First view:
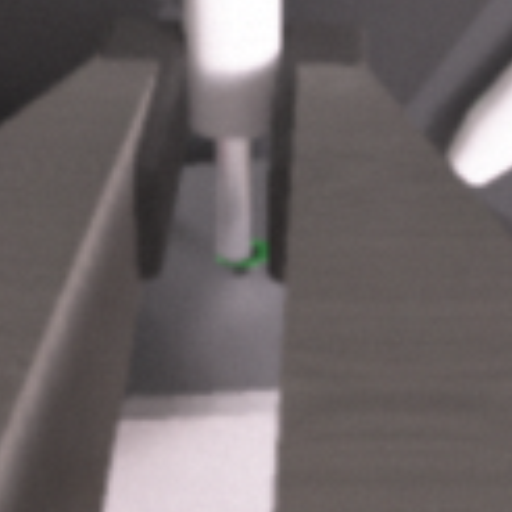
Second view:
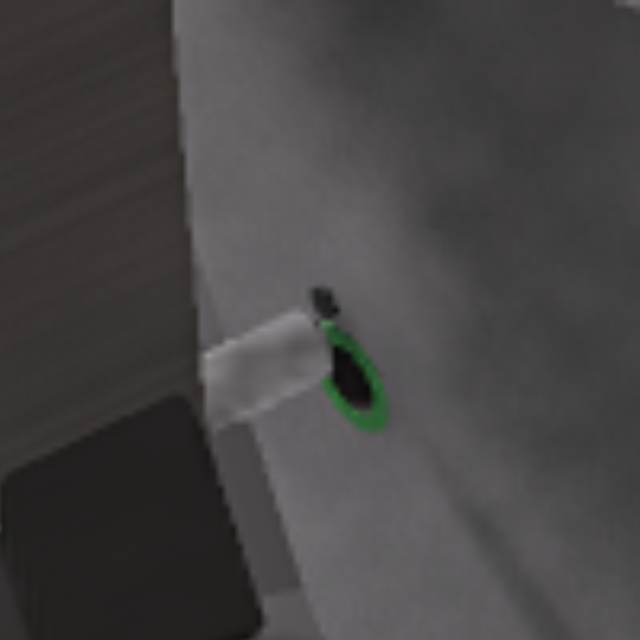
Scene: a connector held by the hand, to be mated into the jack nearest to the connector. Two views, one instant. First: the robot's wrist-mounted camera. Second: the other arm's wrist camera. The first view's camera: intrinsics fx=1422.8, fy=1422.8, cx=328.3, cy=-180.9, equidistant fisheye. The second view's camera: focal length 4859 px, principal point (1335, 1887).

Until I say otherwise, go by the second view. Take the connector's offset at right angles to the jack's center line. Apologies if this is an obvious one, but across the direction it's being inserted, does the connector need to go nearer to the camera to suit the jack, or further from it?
further
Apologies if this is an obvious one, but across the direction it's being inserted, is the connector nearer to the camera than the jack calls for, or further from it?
nearer
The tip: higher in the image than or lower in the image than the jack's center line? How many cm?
0.26 cm higher
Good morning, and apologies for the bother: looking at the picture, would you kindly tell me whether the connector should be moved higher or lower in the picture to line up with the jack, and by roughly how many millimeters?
Lower, by 2.6 mm
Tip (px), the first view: (234, 255)
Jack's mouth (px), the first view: (244, 252)
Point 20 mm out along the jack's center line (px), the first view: (223, 104)
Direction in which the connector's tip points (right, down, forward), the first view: [-0.02, 0.97, 0.23]
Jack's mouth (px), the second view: (349, 378)
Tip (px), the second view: (319, 339)
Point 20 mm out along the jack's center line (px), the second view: (79, 535)
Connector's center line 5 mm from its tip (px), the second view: (246, 375)
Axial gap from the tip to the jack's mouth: 0.17 cm
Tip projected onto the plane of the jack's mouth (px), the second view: (342, 327)
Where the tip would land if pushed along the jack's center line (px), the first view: (235, 267)
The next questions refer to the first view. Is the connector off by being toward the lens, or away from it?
Toward the lens, 3.3 mm.
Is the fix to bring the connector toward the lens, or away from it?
Away from the lens, 3.3 mm.
